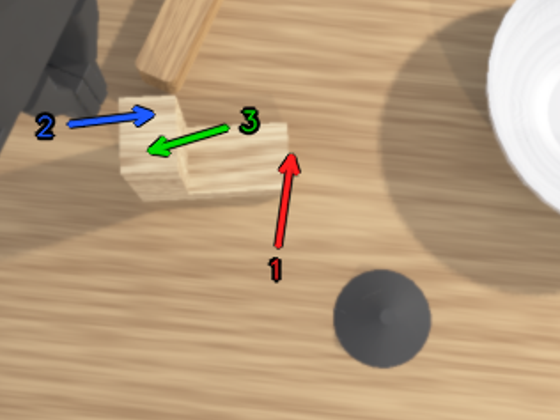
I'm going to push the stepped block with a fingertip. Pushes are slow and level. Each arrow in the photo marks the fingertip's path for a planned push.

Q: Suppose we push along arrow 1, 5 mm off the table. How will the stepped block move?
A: It slides, and turns counterclockwise by about 30° (seen from above).

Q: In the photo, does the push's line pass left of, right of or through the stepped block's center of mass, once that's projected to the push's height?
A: Right of it

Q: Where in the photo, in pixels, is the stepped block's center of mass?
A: [184, 155]

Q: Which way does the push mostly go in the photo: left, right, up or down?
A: up

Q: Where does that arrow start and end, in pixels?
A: From [278, 245] to [291, 157]
